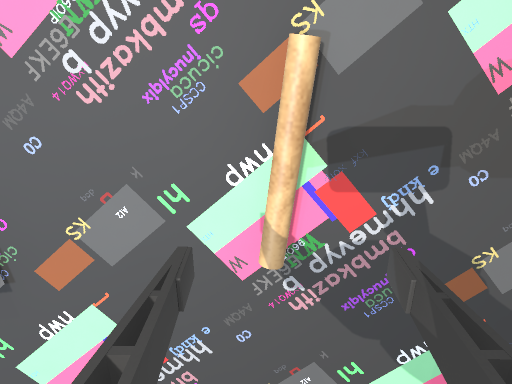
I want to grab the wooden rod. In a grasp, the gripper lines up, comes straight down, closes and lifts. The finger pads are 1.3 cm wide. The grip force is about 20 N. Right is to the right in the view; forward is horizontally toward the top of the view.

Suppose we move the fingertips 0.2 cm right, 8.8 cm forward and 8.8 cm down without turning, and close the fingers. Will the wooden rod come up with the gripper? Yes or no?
No

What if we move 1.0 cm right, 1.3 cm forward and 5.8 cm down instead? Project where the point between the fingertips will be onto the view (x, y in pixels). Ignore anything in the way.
(302, 177)

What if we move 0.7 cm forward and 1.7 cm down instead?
(288, 223)

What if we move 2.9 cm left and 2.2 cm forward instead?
(208, 206)

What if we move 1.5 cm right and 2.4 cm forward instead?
(336, 201)

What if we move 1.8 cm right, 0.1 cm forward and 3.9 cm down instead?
(323, 214)

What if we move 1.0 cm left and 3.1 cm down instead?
(262, 224)

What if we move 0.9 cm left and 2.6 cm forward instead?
(267, 196)

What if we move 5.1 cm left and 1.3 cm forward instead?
(150, 229)
